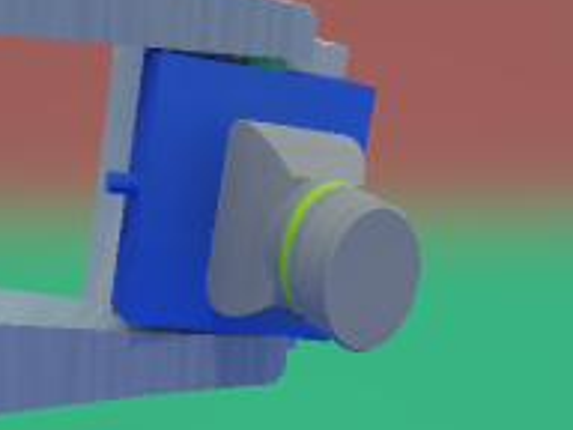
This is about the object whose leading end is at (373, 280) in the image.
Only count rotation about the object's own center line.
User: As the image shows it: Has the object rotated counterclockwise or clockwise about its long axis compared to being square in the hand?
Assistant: clockwise
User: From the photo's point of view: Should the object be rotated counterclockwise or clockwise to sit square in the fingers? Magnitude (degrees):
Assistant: counterclockwise, 5°
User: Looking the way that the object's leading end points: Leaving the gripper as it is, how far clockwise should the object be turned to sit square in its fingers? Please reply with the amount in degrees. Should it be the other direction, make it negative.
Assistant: 5
